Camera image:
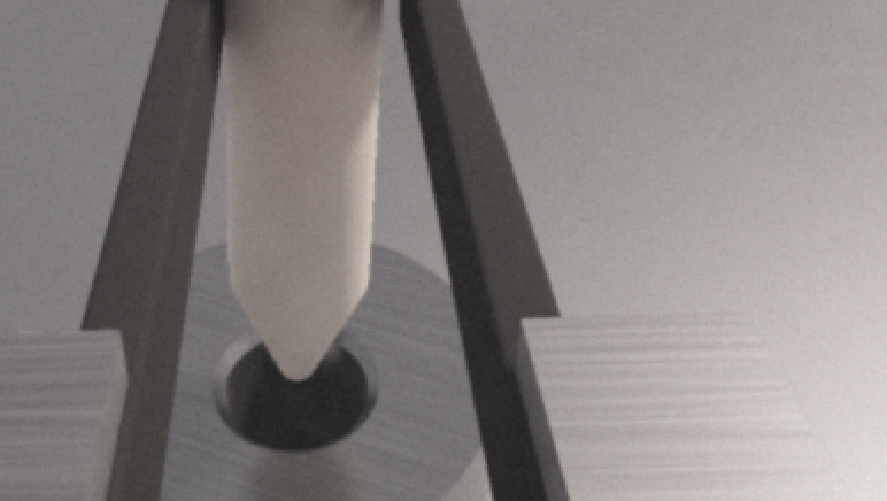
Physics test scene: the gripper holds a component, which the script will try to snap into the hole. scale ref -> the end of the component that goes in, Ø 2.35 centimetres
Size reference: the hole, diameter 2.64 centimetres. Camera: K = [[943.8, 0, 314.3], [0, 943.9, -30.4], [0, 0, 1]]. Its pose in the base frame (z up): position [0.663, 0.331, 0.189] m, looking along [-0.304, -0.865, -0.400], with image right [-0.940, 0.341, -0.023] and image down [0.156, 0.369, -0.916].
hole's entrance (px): (296, 380)
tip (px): (297, 366)
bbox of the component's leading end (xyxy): [281, 354, 313, 379]
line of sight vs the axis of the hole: 43°
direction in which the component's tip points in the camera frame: [-0.02, 0.92, 0.40]
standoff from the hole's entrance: 5.0 mm
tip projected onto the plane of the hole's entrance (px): (298, 387)
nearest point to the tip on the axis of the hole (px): (295, 359)
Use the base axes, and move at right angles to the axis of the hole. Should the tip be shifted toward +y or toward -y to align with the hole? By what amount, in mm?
1.6 mm -y
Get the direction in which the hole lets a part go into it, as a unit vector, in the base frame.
[0.00, 0.00, -1.00]
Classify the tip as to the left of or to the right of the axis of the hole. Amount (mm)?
0.4 mm right
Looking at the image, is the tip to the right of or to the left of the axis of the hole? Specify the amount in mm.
0.4 mm right
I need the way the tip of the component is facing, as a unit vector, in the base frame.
[0.04, -0.01, -1.00]
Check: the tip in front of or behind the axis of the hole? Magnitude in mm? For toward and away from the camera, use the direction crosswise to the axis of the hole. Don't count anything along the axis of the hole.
1.6 mm in front
